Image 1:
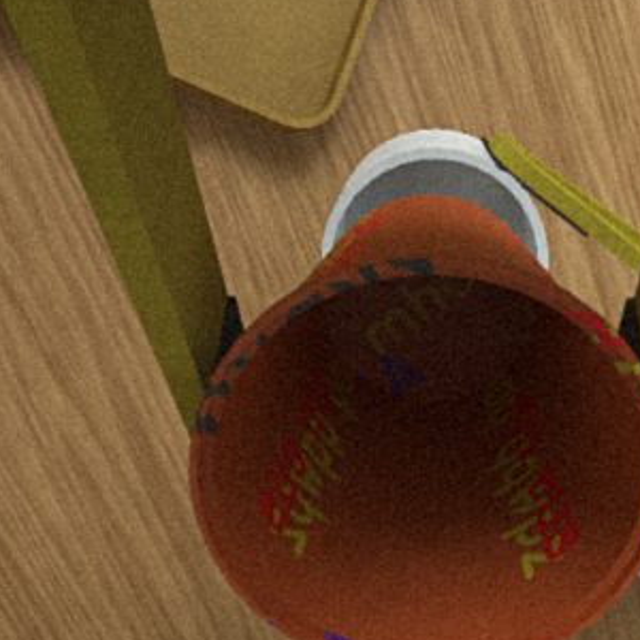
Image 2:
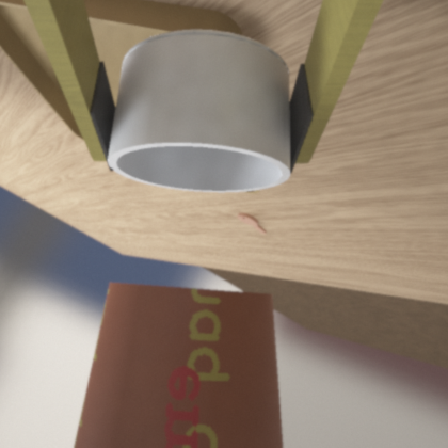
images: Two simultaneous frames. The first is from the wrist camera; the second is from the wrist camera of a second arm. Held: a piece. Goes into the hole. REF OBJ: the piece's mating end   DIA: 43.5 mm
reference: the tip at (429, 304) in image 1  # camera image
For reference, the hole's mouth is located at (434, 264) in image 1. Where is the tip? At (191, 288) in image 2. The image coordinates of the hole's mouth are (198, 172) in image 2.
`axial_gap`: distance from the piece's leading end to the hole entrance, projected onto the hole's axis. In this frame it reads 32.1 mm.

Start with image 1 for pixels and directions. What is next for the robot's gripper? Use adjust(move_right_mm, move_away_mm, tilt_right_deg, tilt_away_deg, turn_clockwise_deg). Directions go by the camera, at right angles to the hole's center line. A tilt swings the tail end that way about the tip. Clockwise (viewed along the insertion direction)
adjust(1.1, 0.7, 0, 0, 0)
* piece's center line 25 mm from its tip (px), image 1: (429, 350)
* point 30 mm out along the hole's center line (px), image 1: (435, 304)
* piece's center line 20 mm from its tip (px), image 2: (184, 372)
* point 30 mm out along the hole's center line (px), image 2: (191, 280)
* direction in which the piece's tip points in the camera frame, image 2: [0.07, -0.93, 0.36]
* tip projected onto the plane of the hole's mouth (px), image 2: (199, 173)
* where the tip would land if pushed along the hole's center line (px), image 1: (430, 261)
